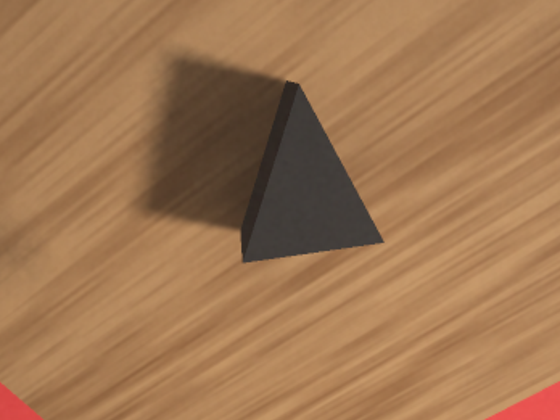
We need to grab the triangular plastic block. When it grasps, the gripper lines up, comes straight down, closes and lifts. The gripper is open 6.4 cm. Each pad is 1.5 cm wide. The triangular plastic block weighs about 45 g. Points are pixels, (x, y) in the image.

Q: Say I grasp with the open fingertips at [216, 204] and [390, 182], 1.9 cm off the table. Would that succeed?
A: Yes
